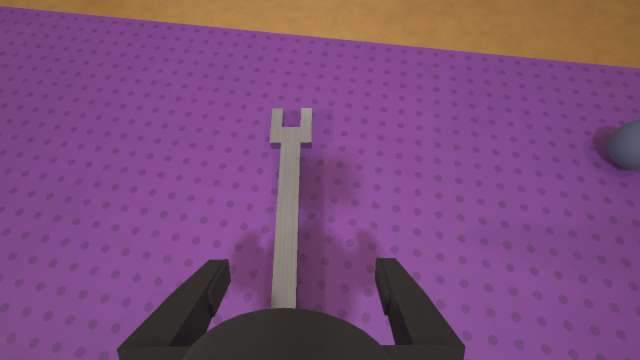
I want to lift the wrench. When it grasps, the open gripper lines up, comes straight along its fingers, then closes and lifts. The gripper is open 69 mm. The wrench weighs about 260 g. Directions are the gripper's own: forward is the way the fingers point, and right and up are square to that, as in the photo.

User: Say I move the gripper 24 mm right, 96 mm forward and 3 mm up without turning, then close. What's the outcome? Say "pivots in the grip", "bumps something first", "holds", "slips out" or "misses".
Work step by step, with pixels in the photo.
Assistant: Open fingertips: (296, 193) and (385, 192)
Their height above the table: 9 mm
Way in: a finger hits the wrench at (293, 203).
Answer: bumps something first

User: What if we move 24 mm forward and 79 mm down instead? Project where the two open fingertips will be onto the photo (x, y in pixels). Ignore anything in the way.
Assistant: (253, 355) and (363, 354)

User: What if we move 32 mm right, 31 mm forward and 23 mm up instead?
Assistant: (300, 199) and (426, 198)
